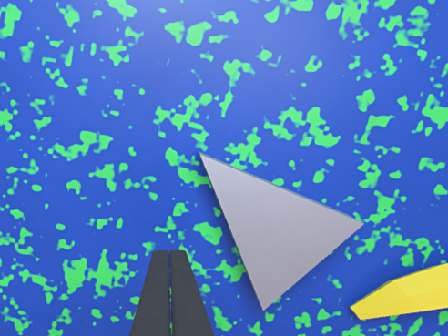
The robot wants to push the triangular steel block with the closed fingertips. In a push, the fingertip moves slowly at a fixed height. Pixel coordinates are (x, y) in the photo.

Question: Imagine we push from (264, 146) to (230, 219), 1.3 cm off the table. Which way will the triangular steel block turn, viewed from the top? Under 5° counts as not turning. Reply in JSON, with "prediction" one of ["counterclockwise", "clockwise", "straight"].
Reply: {"prediction": "counterclockwise"}
